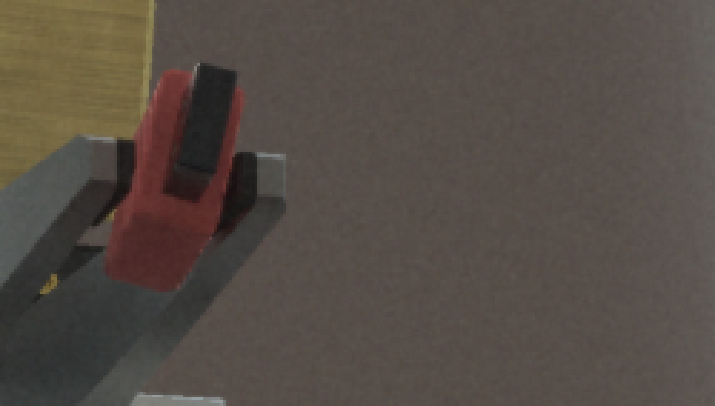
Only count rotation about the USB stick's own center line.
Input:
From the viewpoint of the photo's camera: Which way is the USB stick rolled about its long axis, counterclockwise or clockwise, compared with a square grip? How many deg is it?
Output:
12° clockwise
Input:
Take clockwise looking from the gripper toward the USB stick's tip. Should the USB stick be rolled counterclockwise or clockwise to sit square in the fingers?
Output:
Clockwise
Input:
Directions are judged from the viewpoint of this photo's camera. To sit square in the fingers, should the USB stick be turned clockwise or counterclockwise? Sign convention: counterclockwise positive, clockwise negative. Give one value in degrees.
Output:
+12
